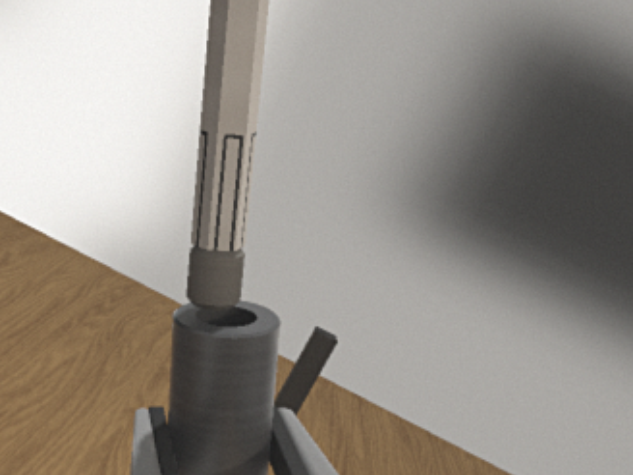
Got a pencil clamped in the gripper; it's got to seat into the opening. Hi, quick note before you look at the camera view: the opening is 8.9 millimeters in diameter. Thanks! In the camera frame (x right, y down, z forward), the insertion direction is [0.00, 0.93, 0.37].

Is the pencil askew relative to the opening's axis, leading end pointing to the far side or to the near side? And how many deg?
Near side, 4 degrees
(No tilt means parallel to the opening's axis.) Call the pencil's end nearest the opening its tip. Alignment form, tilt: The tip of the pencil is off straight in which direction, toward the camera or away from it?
The tip is off straight by 4° toward the camera.
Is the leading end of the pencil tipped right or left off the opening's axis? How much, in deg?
Left, 2 degrees
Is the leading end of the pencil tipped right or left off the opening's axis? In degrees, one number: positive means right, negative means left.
-2
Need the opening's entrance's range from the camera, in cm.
15.9 cm
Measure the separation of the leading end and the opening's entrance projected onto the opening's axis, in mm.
1 mm
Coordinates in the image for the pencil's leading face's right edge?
(232, 306)
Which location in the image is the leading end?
(212, 304)
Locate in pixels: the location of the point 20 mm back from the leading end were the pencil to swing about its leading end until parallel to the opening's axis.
(220, 168)
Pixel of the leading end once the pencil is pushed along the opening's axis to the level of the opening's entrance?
(212, 313)
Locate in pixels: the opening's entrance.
(226, 315)
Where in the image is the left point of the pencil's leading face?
(192, 302)
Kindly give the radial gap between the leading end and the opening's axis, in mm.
2 mm
